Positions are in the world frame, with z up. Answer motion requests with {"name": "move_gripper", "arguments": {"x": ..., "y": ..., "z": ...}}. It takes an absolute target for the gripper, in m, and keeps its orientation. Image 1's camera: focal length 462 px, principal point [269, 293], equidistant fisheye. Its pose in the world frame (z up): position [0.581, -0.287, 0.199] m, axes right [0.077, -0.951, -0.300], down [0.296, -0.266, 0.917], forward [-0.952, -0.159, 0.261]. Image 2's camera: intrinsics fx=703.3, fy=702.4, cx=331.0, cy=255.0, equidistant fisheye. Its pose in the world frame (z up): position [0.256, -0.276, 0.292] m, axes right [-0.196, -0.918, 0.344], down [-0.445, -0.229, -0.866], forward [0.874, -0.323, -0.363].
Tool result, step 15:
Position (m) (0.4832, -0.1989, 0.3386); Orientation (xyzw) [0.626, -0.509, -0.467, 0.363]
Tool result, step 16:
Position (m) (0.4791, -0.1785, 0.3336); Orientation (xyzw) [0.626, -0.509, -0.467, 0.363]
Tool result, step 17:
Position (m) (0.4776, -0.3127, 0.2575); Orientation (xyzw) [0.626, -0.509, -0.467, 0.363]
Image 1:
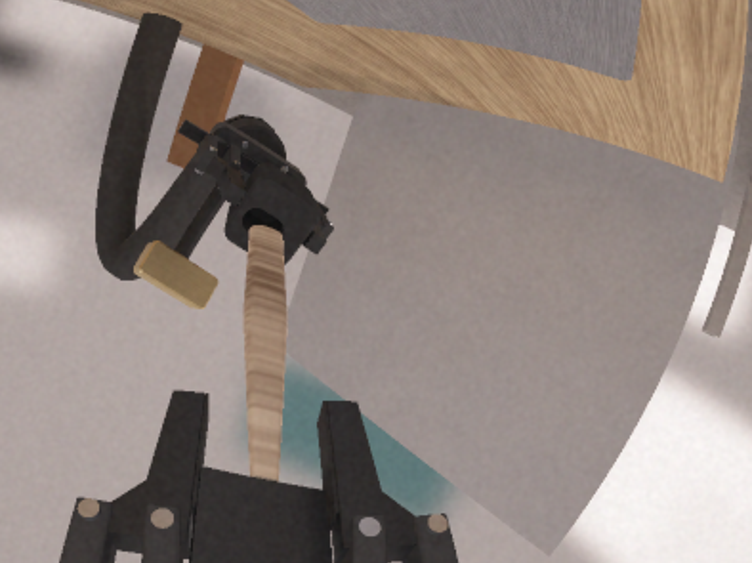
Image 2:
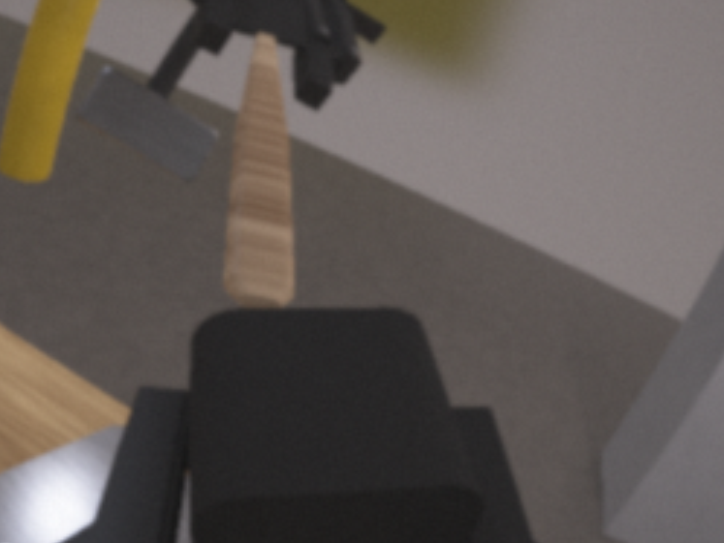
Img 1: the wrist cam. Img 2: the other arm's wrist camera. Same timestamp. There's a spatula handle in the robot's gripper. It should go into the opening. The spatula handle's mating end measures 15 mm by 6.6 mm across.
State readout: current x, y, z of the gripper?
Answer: (0.4776, -0.3127, 0.2575)
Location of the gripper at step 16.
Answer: (0.4791, -0.1785, 0.3336)
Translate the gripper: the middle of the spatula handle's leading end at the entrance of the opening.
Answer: {"name": "move_gripper", "arguments": {"x": 0.4498, "y": -0.3137, "z": 0.2593}}
